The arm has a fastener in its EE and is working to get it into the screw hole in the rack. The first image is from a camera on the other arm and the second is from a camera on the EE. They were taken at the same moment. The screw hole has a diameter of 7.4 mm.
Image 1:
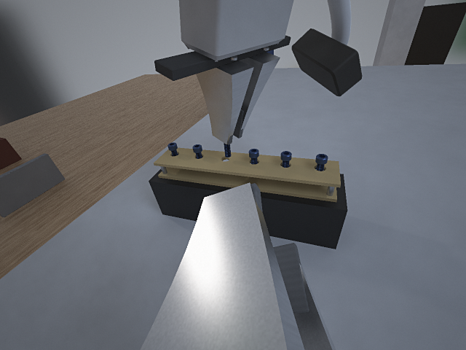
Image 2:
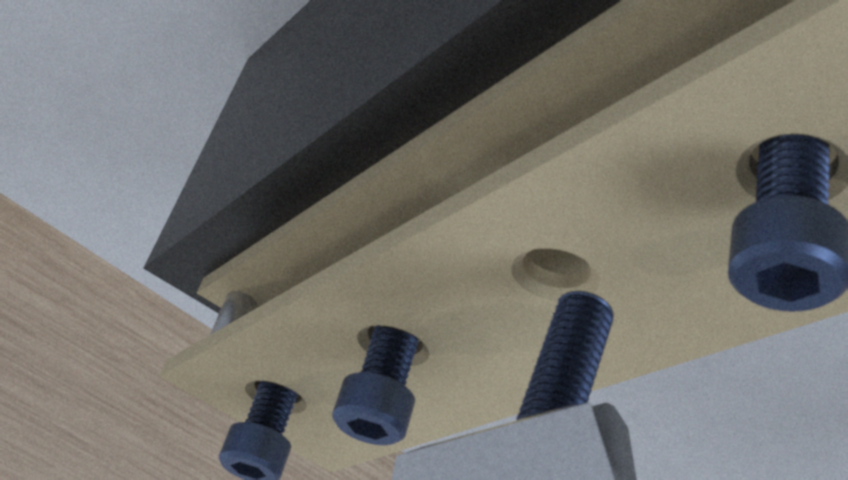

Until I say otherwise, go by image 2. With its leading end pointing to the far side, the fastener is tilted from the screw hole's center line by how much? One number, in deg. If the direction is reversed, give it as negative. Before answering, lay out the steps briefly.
Leading end at (586, 308)
10 mm back along its center line: (560, 387)
If it were straight, that would be at (570, 393)
The difference has a component of 3.1 px to the near side
At about 5.05 px/mm, that's 3.1 / 5.05 = 0.6 mm
Its back end leans asin(0.6 / 10) = 3° that way, so its leading end points to the far side
=> +3
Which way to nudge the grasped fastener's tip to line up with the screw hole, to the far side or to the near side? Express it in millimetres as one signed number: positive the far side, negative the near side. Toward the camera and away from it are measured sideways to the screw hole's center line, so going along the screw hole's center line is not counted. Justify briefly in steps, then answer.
Image 2: leading end at (586, 308), screw hole at (554, 275)
Image 1: leading end at (228, 156), screw hole at (225, 158)
Let g be the gap along the axis, d the offset away from image 2's camera, and s the offset to the right in image 2
s ≈ 3.8 mm
In image 2 it looks 2.6 mm out along the axis: 0.82 g + 0.57 d - 0.01 s = 2.6
In image 1 it looks 2.8 mm across the axis (right is positive): -0.96 d + 0.27 s = 2.8
Solving: g = 4.5 mm, d = -1.8 mm
=> +1.8
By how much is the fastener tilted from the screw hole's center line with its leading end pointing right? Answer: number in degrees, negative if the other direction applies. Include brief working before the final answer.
Leading end at (586, 308)
10 mm back along its center line: (560, 387)
If it were straight, that would be at (570, 393)
The difference has a component of 11.8 px left
At about 10.54 px/mm, that's 11.8 / 10.54 = 1.1 mm
Its back end leans asin(1.1 / 10) = 6° that way, so its leading end points right
=> +6
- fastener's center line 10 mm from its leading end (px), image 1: (227, 146)
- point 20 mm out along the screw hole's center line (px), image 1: (223, 140)
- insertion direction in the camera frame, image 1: [0.10, 0.80, 0.59]
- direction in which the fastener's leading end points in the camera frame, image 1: [0.08, 0.87, 0.48]
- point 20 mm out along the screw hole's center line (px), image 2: (519, 444)
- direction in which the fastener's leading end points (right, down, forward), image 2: [0.35, -0.72, 0.60]
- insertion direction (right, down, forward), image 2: [0.24, -0.78, 0.57]
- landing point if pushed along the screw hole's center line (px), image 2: (592, 272)
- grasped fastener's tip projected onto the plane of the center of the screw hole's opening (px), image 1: (228, 160)
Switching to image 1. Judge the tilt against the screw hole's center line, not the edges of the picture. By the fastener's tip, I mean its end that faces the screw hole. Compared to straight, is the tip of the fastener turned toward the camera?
Yes
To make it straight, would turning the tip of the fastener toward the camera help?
No
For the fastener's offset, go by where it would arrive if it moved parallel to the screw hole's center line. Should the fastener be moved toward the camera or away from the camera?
away from the camera
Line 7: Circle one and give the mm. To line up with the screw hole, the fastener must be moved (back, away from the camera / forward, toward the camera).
Back, away from the camera, 3.2 mm
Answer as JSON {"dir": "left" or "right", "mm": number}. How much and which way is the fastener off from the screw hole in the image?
{"dir": "right", "mm": 2.8}
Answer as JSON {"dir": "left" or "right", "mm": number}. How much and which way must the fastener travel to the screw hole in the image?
{"dir": "left", "mm": 2.8}
